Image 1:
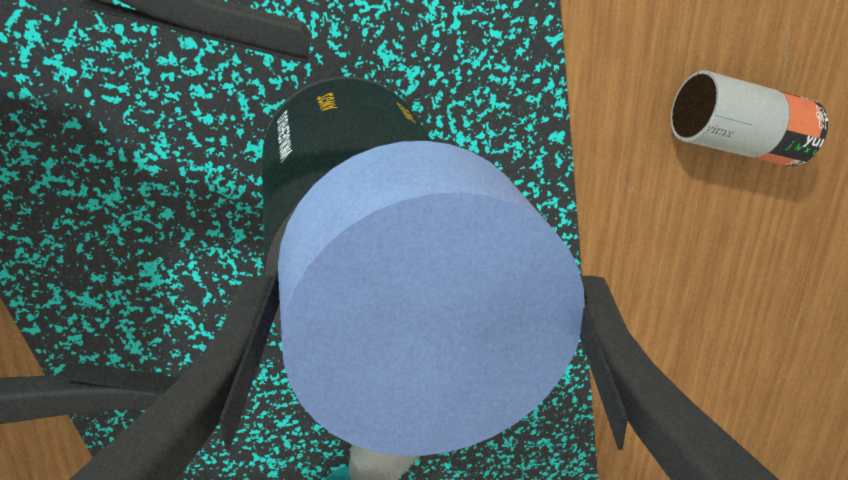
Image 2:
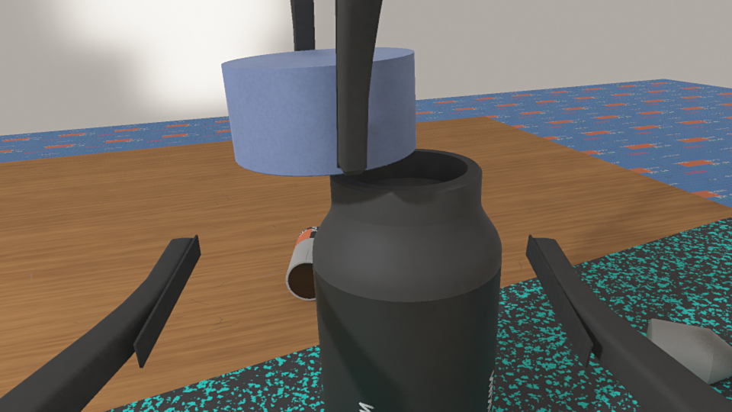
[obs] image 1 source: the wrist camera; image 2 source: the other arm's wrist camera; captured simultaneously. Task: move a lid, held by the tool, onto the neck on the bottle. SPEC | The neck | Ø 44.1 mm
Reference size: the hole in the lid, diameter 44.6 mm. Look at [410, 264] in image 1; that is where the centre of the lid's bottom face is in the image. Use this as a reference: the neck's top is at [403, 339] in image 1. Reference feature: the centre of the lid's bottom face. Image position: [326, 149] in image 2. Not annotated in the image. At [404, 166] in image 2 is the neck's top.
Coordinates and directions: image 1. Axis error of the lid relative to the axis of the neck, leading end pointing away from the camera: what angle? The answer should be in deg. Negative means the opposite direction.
1
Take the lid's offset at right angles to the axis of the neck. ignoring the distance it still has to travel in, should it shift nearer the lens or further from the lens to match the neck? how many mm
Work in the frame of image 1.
further from the lens, 21.8 mm
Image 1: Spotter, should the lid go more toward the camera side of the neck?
No
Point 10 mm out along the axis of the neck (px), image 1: [412, 368]
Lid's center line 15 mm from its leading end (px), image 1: [426, 305]
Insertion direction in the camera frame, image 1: [-0.21, -0.45, 0.87]
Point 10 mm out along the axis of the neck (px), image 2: [404, 133]
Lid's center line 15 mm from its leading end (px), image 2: [321, 94]
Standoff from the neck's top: 7.6 mm
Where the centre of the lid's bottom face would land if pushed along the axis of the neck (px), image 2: [328, 175]
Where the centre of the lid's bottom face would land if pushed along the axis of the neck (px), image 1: [402, 246]
